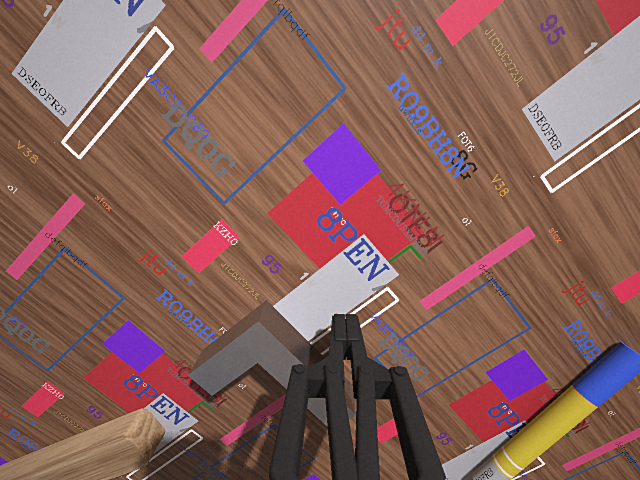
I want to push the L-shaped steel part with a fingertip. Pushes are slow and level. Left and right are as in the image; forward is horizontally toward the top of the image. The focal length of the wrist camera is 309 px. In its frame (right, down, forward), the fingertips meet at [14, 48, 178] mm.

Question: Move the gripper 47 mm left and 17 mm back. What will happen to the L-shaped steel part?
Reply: It slides, and turns counterclockwise by about 20° (seen from above).

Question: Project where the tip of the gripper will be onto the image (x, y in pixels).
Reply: [264, 347]

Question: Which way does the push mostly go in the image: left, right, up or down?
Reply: left

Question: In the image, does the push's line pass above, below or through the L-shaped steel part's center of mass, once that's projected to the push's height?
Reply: Above it

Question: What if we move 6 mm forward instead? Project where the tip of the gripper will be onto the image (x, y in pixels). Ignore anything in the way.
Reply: [345, 315]

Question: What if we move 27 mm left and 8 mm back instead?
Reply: [298, 334]

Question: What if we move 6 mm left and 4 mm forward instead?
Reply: [334, 317]

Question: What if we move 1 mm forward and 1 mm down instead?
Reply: [344, 322]
